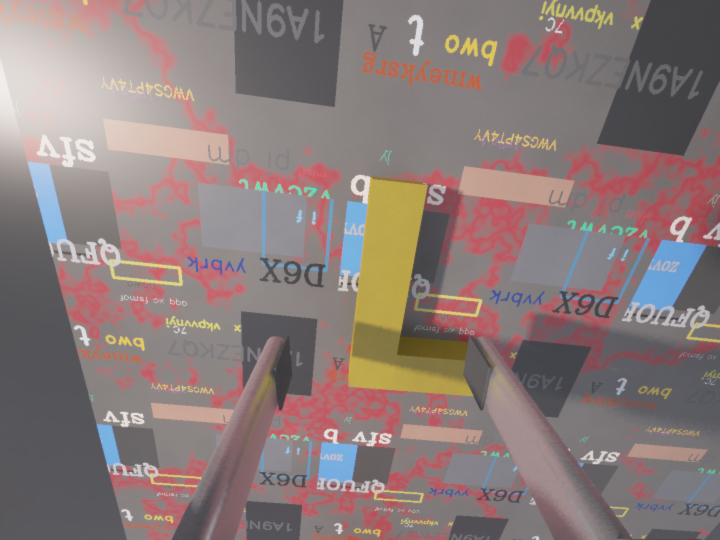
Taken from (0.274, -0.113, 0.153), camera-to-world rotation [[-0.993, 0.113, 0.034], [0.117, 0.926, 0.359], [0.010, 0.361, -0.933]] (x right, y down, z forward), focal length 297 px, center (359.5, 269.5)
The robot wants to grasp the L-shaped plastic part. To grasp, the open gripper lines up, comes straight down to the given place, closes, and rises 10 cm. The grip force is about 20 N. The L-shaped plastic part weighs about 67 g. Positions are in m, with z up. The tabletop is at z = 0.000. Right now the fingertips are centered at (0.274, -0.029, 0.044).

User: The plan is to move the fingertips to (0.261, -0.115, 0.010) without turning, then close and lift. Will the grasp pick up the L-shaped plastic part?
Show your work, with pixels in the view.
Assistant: Open fingertips: (297, 144) and (472, 145)
Their height above the table: 0.010 m
Way in: clear.
Between the pads: nothing. They close 0.004 m to the side of it.
Answer: No

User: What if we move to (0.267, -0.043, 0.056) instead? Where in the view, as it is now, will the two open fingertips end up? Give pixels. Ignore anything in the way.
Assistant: (297, 344) and (497, 344)

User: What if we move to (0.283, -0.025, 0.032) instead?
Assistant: (279, 348) and (440, 348)

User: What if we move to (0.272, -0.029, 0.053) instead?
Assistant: (291, 368) and (478, 368)

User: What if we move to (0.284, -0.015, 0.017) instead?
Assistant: (289, 348) and (432, 348)

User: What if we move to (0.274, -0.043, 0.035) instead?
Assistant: (288, 317) and (459, 317)

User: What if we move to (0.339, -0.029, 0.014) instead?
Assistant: (184, 333) and (328, 333)

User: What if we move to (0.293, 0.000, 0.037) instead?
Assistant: (268, 399) and (423, 398)
